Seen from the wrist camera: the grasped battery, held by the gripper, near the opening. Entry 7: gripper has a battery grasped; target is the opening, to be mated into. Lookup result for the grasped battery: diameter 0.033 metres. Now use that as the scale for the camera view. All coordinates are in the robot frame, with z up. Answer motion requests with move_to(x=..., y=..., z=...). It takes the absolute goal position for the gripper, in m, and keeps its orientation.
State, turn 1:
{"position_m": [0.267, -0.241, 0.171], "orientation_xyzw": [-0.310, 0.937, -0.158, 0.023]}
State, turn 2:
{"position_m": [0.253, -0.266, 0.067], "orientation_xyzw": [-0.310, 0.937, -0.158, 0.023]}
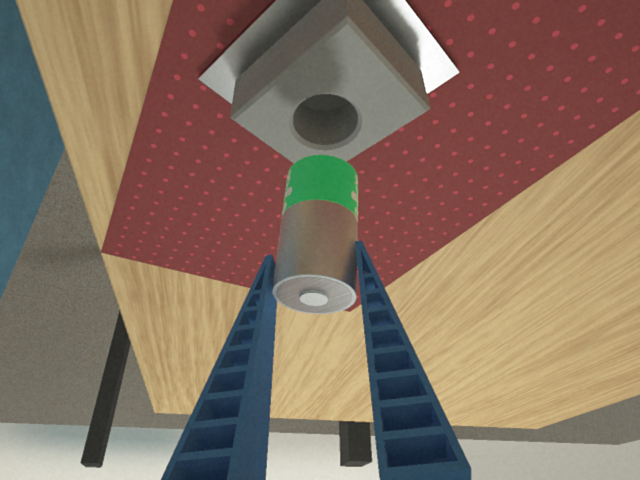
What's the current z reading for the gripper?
0.067 m
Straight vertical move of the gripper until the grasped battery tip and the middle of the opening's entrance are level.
move_to(x=0.253, y=-0.266, z=0.030)
